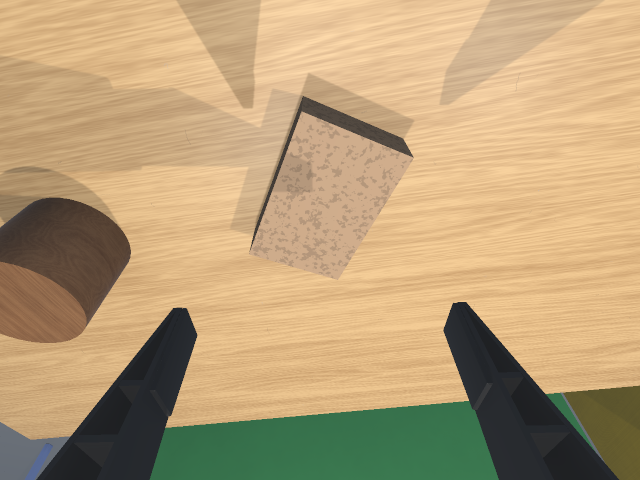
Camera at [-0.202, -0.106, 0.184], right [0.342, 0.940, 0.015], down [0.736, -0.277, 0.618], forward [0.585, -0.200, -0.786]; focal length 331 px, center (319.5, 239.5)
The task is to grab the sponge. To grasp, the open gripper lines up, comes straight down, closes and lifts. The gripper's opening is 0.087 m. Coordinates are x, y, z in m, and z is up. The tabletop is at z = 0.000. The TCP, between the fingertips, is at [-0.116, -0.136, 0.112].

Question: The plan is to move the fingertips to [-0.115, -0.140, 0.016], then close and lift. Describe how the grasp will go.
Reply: A finger hits the sponge on the way in.

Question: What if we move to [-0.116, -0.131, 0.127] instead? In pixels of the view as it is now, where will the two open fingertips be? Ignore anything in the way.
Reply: [194, 358] and [481, 352]

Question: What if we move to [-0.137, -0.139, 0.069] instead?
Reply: [189, 206] and [401, 202]
